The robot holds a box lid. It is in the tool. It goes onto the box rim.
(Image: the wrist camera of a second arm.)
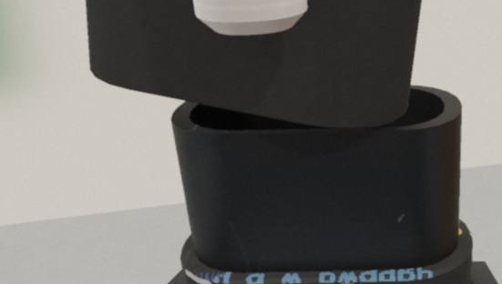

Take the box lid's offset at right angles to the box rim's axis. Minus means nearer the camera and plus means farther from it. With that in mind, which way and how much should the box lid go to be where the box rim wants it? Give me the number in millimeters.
-2.2 mm
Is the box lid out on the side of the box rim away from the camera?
Yes
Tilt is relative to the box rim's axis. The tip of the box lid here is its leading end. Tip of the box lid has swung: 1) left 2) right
1
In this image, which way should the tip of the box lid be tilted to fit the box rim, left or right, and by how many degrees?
Right, 8 degrees
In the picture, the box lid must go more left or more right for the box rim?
More right
